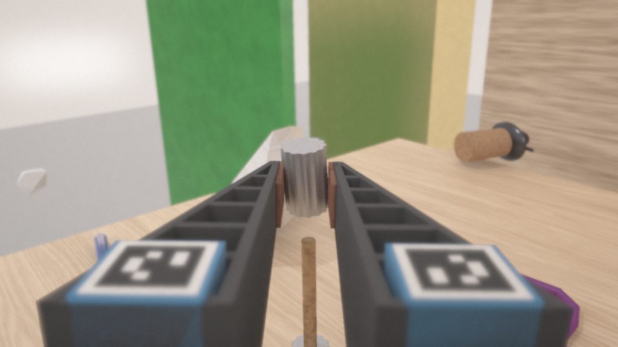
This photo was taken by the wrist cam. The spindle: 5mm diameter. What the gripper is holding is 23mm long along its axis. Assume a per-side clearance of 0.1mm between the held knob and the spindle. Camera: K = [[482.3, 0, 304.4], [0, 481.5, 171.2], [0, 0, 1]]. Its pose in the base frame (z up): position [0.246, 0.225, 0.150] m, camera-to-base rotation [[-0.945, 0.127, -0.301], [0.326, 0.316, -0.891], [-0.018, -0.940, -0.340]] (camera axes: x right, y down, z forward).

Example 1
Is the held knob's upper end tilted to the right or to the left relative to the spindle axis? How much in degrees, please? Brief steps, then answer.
Lower end at x=307, y=206
20 mm back along its center line: x=303, y=152
If it were straight, that would be at x=306, y=150
The difference has a component of 3.0 px to the left
At about 3.08 px/mm, that's 3.0 / 3.08 = 1.0 mm
Its upper end leans asin(1.0 / 20) = 3° that way, so its lower end points to the right
So: 3° left

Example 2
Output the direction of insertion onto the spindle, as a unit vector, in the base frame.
[0.00, 0.00, -1.00]

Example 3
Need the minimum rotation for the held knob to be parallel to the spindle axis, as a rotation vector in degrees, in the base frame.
[4, -4, 0]

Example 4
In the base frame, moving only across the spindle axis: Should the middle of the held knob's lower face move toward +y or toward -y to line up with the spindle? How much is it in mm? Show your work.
Move to the right ≈ 0.1 mm, along [-0.95, 0.32, 0.00]
Move further from the camera ≈ -2.1 mm, along [-0.32, -0.95, 0.00]
y: 0.1 × 0.32 + -2.1 × -0.95 = 2.0 mm
So: 2.0 mm +y

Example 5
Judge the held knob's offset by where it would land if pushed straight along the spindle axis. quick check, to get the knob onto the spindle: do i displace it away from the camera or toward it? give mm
toward the camera, 2.1 mm

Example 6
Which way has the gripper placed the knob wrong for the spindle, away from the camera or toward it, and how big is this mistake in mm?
Away from the camera, 2.1 mm.

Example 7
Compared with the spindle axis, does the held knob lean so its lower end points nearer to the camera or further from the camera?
further

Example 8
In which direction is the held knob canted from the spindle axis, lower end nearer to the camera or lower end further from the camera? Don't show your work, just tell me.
further
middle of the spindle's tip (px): x=308, y=239
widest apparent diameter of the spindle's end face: 15 px
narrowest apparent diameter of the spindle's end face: 7 px
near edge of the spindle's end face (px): x=308, y=242
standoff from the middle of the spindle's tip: 11.3 mm
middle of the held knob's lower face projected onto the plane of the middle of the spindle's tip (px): x=308, y=236
